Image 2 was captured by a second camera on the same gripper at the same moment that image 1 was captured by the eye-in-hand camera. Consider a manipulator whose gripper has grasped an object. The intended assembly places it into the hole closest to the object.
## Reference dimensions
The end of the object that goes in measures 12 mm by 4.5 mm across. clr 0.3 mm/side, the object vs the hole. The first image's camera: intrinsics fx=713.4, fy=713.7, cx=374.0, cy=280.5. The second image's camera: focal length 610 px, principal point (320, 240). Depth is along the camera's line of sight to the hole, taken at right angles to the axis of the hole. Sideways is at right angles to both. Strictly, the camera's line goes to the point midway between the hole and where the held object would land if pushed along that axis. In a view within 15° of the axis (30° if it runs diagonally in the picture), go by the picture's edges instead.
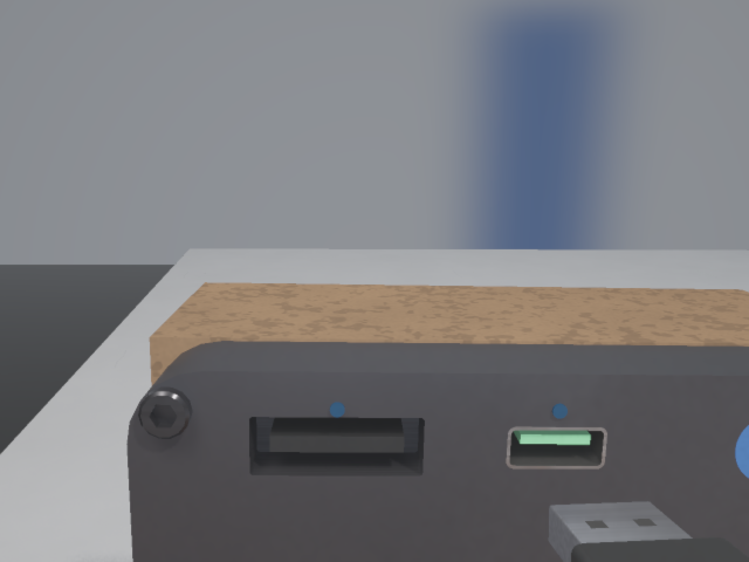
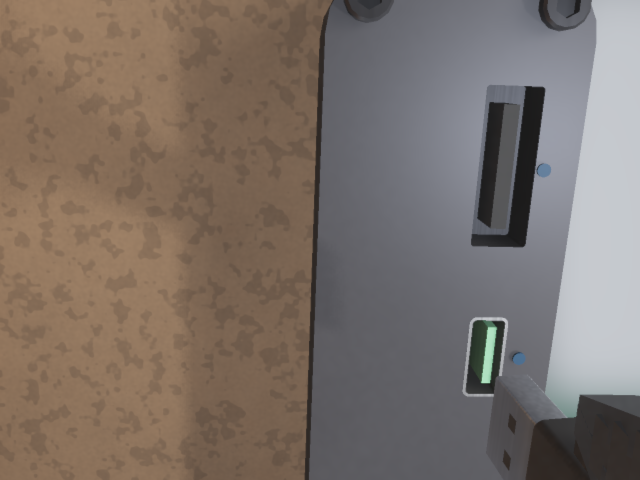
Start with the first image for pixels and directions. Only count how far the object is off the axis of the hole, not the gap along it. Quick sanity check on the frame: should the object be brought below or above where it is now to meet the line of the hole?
Above
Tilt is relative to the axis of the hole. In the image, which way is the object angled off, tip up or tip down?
Tip down
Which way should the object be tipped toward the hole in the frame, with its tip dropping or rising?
rising
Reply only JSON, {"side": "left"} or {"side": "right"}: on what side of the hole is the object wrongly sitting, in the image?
{"side": "right"}
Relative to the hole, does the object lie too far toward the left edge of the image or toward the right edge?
It lies too far toward the right edge.
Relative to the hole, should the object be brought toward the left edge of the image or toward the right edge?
It should be brought toward the left edge.
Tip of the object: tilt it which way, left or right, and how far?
3° to the right
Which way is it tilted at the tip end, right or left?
left
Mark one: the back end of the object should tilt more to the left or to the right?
left
